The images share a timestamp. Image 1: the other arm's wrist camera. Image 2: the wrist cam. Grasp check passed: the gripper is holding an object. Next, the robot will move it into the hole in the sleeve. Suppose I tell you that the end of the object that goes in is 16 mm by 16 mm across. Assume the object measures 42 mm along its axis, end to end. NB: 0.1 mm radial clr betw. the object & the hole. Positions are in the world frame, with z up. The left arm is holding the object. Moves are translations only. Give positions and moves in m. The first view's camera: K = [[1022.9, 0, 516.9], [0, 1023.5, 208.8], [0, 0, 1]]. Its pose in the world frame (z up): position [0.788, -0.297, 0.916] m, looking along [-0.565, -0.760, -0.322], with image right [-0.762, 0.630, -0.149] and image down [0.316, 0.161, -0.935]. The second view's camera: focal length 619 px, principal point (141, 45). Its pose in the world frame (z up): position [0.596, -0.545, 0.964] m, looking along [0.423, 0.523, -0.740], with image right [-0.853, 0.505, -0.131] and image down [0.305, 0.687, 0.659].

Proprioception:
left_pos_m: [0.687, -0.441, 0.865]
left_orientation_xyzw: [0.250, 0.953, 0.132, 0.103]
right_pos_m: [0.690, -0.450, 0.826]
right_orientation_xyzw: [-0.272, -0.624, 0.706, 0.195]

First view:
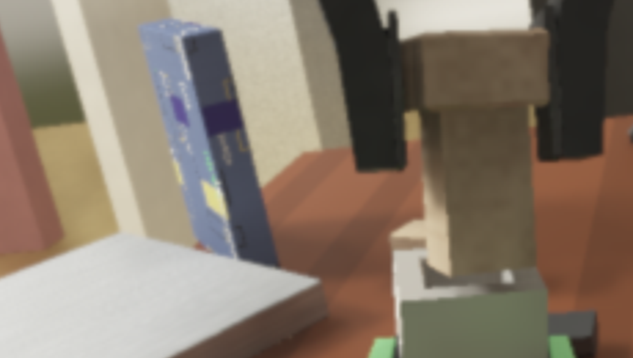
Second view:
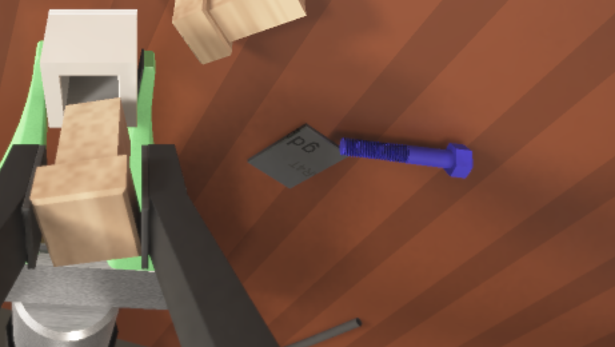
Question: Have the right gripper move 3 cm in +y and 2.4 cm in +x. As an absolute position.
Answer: [0.714, -0.420, 0.826]
